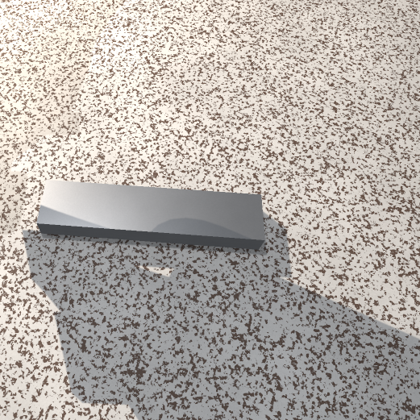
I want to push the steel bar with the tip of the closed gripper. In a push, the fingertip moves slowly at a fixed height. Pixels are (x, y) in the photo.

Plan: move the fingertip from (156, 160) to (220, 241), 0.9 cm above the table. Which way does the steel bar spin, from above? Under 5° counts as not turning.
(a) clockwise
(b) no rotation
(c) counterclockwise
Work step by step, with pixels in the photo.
In the photo, it goes mostly down.
The center of mass is at (150, 214).
The push's line passes right of the center of mass.
Pushing down, right of the center of mass, turns it clockwise.
Answer: a
